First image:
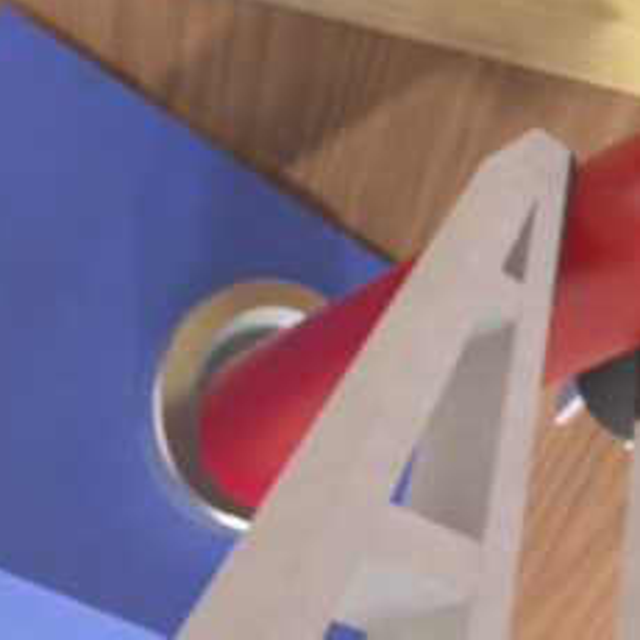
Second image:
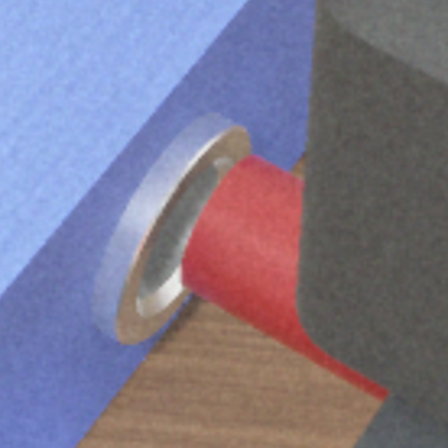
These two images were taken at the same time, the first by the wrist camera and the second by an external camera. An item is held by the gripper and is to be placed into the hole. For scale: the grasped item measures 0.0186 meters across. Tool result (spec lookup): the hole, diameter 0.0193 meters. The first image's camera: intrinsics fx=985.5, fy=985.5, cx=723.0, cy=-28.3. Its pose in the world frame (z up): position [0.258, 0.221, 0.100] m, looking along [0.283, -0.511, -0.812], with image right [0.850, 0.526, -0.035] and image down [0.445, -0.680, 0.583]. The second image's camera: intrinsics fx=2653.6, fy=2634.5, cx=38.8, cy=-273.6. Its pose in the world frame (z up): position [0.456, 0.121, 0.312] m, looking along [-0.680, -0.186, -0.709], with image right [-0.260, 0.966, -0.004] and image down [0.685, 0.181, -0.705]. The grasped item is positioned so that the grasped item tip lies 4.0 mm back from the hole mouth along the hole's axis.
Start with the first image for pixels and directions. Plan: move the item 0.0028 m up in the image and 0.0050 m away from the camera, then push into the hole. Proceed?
Yes. It's already straight, so go ahead.
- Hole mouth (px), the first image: (277, 394)
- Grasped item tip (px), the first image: (271, 423)
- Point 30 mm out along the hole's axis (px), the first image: (434, 312)
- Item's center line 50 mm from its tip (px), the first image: (570, 271)
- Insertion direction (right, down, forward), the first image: [-0.79, 0.49, 0.38]
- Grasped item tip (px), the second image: (220, 221)
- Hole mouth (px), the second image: (187, 237)
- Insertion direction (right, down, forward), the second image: [-0.82, -0.41, 0.41]
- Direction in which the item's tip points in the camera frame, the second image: [-0.82, -0.41, 0.41]
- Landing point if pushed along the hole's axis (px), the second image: (193, 205)
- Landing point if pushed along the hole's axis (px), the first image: (251, 433)
